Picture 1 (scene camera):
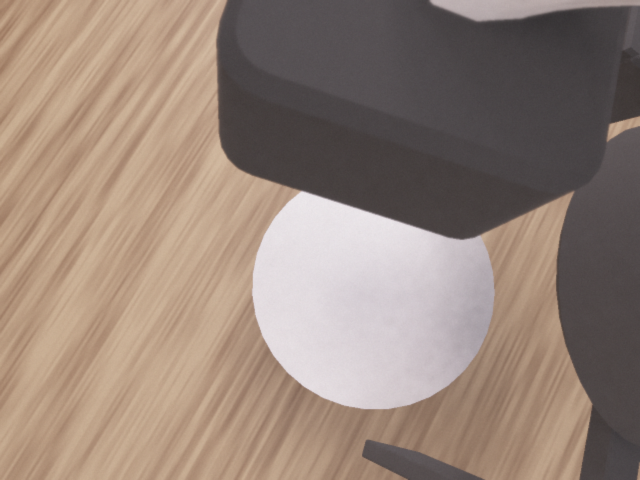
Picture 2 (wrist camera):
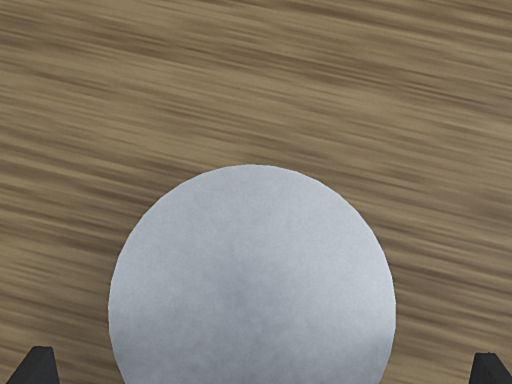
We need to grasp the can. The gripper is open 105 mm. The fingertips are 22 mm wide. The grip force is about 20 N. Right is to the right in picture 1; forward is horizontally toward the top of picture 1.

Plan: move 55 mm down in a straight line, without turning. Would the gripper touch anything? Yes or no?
Yes
